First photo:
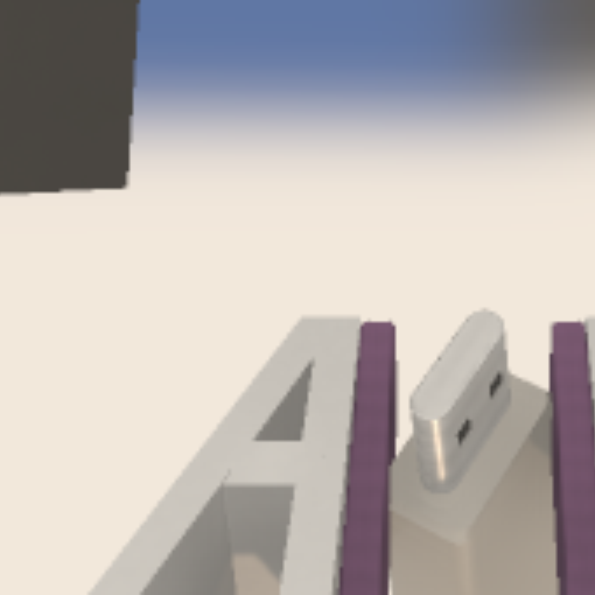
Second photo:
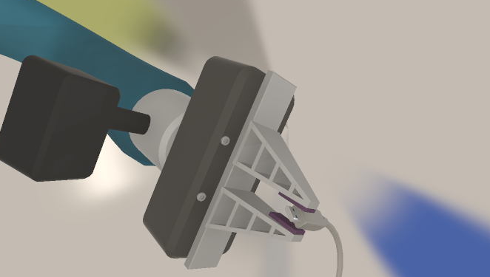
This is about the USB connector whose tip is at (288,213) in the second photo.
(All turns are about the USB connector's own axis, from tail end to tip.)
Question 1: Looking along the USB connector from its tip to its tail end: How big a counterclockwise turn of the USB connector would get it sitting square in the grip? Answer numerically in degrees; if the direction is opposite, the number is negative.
31
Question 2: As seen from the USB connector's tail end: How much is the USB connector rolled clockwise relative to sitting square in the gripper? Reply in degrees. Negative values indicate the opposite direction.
-31
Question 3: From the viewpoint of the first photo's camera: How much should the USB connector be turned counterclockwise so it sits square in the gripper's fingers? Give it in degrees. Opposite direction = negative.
31
